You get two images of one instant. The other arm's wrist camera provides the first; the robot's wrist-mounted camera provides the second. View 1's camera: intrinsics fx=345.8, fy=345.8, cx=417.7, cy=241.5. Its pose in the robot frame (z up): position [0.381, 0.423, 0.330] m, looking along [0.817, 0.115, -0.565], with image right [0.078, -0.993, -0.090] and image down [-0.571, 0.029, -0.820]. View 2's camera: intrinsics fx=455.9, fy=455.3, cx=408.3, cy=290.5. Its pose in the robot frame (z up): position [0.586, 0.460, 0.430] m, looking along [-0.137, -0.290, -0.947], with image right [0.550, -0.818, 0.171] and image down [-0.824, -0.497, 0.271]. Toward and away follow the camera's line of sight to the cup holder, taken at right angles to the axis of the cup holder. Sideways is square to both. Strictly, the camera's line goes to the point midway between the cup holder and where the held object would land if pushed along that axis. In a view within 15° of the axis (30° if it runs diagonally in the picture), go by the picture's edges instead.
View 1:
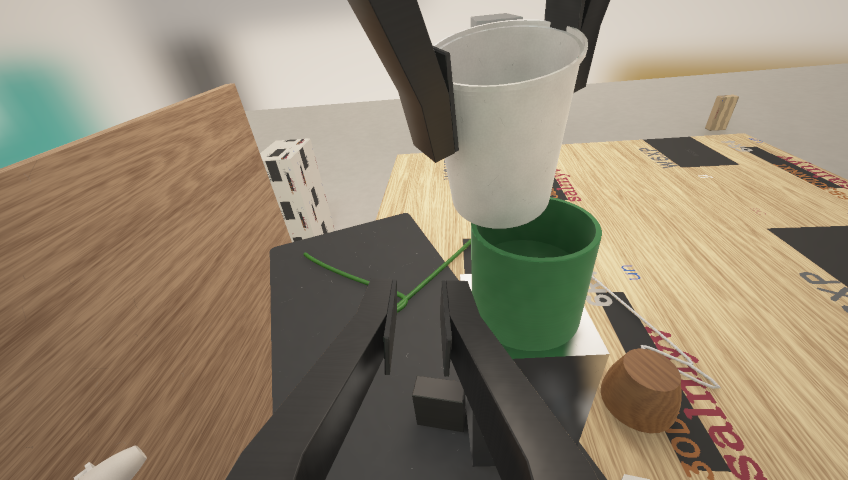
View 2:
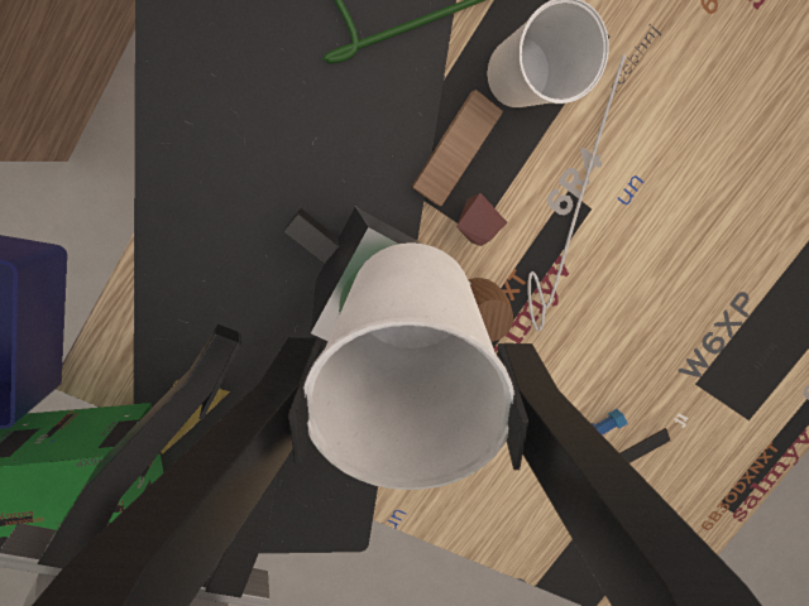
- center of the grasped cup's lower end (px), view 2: (411, 298)
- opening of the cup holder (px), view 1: (533, 223)
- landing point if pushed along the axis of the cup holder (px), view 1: (499, 204)
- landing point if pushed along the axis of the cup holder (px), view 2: (408, 294)
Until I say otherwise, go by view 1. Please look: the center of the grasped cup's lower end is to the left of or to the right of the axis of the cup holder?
left
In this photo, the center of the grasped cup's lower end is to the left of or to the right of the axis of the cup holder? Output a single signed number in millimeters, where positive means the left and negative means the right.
19
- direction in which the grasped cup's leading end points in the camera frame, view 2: [0.02, -0.43, 0.90]
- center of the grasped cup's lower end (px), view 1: (499, 194)
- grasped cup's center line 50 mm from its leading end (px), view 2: (409, 363)
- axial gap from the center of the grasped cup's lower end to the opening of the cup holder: 7 mm
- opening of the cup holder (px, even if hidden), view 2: (409, 347)
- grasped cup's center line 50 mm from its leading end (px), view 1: (500, 109)
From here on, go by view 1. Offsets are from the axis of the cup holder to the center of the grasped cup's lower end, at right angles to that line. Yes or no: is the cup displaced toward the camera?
No
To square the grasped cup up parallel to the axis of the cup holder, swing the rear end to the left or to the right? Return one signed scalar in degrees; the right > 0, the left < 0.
1
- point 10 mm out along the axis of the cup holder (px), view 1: (535, 206)
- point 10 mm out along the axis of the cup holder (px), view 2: (413, 355)
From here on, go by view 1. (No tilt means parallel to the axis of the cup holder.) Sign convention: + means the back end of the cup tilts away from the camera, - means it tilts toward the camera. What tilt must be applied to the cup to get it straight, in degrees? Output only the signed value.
+14
